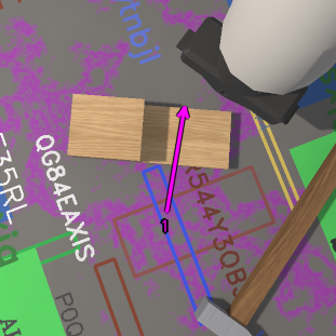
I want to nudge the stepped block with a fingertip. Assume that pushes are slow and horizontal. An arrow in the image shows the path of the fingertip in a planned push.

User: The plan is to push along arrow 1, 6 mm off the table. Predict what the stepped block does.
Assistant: It slides, and turns counterclockwise by about 45° (seen from above).
